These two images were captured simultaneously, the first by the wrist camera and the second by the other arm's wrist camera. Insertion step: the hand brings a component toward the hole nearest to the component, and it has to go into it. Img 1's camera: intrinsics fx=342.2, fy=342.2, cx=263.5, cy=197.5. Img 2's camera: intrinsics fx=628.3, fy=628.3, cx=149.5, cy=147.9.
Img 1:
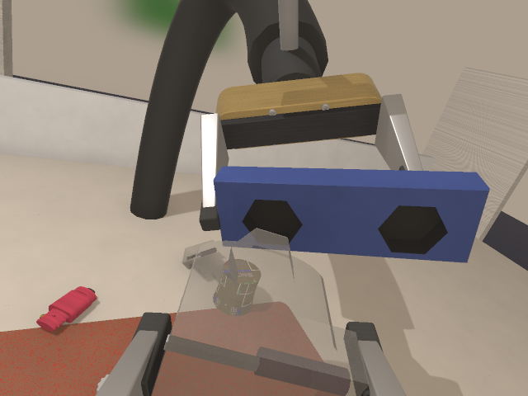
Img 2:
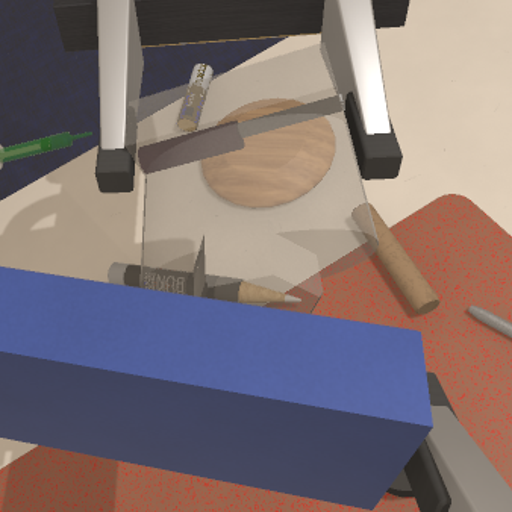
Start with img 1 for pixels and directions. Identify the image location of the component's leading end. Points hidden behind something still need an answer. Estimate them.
x=262, y=253
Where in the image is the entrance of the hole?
x=271, y=223
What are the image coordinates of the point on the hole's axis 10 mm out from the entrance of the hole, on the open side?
x=268, y=235
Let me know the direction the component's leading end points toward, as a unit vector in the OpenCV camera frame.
[0.02, -0.47, 0.88]
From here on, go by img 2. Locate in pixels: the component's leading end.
x=257, y=309
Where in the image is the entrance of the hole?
x=244, y=365
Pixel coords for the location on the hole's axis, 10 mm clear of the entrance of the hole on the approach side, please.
x=248, y=321
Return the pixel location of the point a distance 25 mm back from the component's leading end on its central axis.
x=248, y=220
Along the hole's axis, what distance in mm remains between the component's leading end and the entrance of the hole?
17 mm
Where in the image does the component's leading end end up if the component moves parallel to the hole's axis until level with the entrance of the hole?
x=251, y=380
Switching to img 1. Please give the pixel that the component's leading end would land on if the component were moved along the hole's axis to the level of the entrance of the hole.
x=268, y=232
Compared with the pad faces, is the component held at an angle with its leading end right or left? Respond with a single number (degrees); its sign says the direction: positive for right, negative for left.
0
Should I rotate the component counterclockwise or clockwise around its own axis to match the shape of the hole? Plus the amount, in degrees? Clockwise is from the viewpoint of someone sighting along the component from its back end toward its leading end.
22° counterclockwise
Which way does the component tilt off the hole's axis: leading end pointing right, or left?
Left
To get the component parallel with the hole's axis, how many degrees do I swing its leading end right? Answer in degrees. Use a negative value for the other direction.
8
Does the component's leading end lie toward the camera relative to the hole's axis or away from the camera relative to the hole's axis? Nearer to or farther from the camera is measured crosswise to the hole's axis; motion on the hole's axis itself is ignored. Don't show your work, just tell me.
Away
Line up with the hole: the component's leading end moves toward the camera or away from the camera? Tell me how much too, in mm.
6 mm toward
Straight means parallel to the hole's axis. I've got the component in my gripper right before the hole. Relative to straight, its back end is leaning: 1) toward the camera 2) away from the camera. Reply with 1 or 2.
1
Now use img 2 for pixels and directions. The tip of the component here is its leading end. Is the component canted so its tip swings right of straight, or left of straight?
Right
